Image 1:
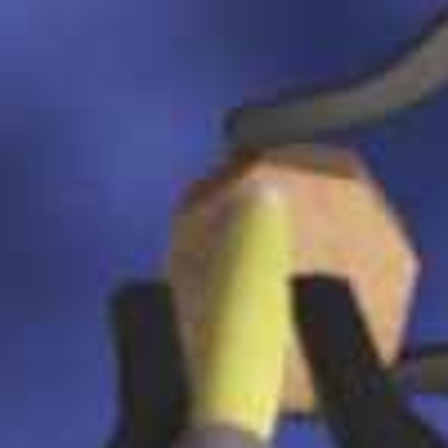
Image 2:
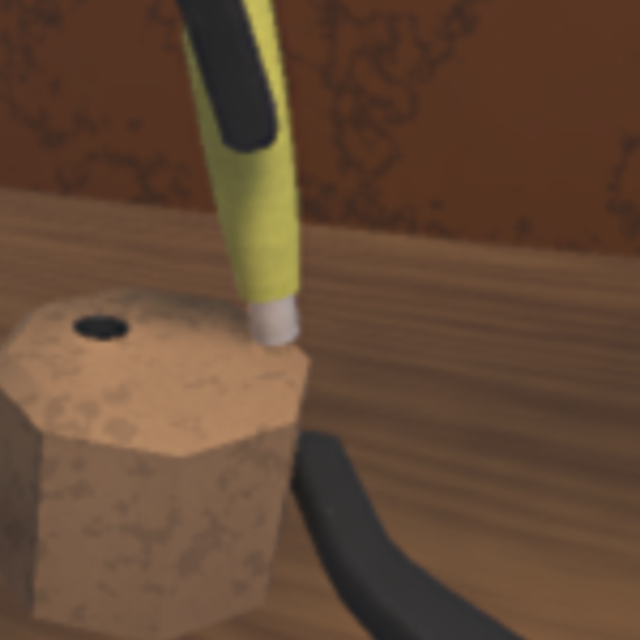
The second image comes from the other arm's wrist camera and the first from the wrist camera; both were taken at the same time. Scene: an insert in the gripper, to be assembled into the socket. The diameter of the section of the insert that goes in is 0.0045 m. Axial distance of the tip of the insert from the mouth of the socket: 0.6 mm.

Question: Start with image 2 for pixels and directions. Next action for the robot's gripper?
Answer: Swing the insert's rear end 13° right, pivoting on its tip. Shift the insert 16.9 mm left. Then slide it straight in.
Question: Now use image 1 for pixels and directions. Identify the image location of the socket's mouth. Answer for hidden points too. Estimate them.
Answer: [252, 338]
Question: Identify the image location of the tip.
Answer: [262, 201]
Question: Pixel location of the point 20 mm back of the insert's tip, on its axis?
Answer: [250, 285]
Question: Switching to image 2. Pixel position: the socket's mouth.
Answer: [101, 327]
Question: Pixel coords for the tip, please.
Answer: [275, 335]
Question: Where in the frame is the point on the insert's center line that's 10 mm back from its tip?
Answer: [262, 240]
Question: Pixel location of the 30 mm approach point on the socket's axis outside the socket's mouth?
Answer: [116, 25]
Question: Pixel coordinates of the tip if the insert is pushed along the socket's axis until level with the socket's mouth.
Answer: [274, 341]
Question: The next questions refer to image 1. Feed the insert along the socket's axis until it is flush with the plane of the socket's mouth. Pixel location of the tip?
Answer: [262, 200]
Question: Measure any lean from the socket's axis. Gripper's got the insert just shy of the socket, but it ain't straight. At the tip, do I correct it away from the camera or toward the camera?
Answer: Away
